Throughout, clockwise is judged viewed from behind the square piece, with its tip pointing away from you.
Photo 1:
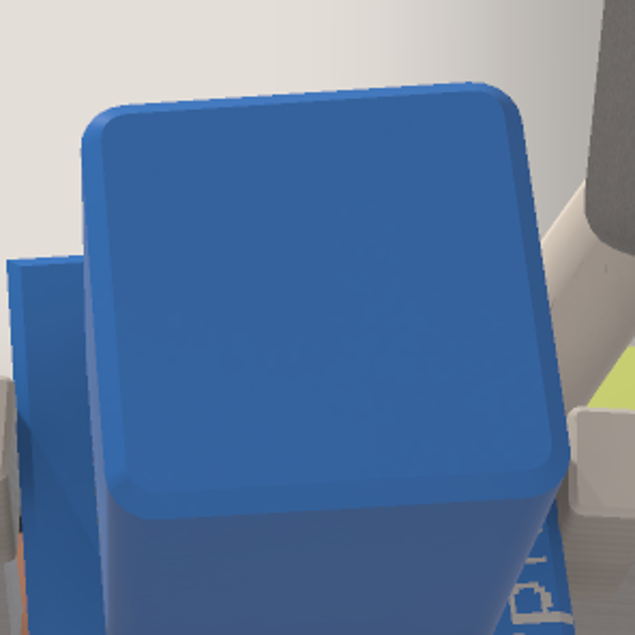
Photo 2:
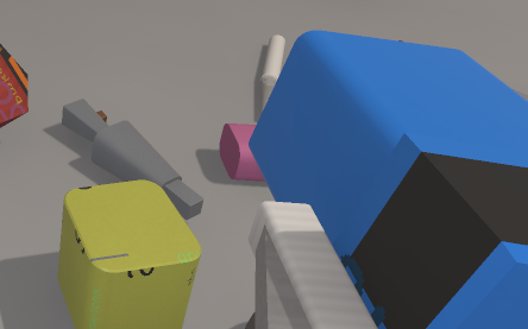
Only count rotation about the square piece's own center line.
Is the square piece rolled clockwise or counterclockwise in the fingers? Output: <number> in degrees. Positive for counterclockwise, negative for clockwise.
-7
